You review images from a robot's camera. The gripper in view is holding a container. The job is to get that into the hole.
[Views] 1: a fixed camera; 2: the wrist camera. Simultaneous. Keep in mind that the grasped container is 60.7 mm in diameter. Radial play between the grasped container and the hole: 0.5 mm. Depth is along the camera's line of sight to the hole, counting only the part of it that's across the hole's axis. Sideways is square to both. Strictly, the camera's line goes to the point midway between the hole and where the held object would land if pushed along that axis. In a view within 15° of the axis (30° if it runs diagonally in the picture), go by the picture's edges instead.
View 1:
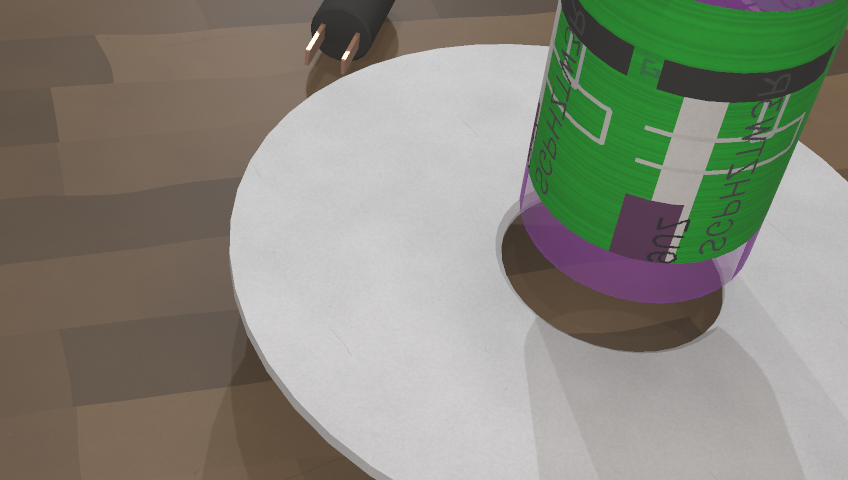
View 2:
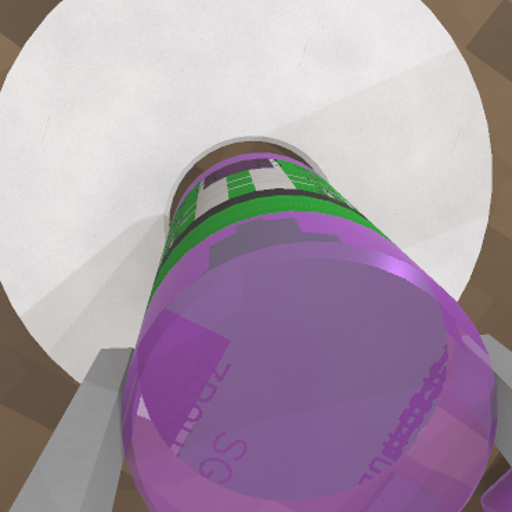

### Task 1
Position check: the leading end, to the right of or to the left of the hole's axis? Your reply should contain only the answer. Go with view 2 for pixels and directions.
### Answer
Left

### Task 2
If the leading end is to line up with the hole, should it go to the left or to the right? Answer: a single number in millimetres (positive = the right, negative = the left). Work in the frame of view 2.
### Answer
+0.8

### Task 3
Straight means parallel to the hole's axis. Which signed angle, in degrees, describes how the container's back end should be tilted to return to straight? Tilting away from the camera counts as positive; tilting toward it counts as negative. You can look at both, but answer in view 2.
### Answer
+3°

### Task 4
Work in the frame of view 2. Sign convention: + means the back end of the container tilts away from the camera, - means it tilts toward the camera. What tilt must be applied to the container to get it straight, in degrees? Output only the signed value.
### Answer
+3

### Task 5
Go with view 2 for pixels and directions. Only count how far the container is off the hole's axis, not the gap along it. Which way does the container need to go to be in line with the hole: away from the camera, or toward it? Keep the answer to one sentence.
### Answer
It needs to go toward the camera.

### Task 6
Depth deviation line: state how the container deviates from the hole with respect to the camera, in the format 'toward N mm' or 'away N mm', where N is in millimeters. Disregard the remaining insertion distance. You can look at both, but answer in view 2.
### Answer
away 1.0 mm

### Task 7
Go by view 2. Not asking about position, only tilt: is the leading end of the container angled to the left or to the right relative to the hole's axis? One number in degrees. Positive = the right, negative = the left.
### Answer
+4

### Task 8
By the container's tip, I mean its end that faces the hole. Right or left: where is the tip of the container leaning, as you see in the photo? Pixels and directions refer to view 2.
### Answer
right
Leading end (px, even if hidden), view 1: [634, 218]
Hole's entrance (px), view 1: [614, 260]
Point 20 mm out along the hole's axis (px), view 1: [633, 206]
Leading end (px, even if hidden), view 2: [258, 238]
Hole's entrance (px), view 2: [251, 223]
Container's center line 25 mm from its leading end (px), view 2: [264, 261]
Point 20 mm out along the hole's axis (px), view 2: [260, 238]
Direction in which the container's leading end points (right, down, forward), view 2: [-0.01, -0.17, 0.98]
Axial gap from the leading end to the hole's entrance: 16.7 mm
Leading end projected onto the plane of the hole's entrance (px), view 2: [251, 226]
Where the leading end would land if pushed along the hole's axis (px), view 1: [618, 263]

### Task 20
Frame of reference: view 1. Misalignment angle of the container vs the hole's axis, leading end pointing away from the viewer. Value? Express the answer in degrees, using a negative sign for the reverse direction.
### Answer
+5

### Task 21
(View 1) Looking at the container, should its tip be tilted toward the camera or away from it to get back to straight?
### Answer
toward
